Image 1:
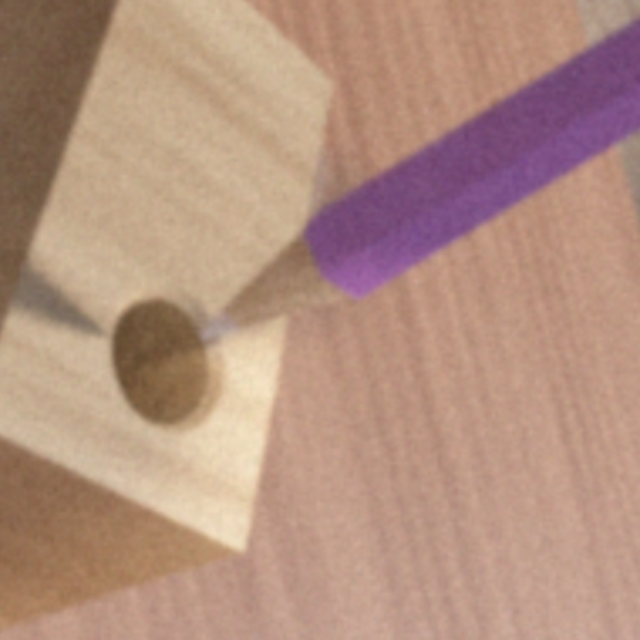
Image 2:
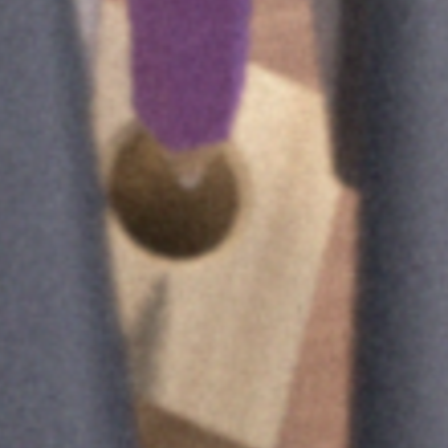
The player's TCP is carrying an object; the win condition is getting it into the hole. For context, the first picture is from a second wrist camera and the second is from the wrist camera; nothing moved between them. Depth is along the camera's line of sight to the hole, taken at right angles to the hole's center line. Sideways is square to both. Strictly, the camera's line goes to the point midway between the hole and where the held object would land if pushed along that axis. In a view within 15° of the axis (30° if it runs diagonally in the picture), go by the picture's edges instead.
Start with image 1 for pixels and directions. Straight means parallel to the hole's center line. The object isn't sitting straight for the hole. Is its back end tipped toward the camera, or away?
Away
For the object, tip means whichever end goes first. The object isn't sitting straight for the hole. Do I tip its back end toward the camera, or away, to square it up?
Toward
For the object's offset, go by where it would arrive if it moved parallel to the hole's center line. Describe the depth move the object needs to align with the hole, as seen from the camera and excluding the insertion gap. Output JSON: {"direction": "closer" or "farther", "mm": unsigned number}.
{"direction": "farther", "mm": 1.9}
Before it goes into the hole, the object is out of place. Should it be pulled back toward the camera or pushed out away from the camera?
Pushed out
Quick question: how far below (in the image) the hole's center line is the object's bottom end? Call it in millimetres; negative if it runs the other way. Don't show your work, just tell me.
-0.9
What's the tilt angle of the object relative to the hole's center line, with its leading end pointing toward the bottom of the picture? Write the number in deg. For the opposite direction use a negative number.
12
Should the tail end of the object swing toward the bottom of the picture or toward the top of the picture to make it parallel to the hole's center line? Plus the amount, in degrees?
Down, 12°
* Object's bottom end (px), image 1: (204, 335)
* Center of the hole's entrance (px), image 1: (170, 356)
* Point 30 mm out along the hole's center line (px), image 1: (439, 264)
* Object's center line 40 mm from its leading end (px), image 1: (552, 125)
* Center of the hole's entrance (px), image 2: (176, 186)
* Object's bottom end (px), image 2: (188, 181)
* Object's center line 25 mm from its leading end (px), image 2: (189, 40)
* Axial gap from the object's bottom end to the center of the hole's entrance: 5.6 mm
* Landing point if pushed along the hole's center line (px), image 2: (174, 208)
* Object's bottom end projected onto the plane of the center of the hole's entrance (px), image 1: (154, 352)
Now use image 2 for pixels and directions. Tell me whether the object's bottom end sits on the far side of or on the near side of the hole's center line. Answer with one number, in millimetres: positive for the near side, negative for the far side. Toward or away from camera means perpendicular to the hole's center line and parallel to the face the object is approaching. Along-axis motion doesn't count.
1.9
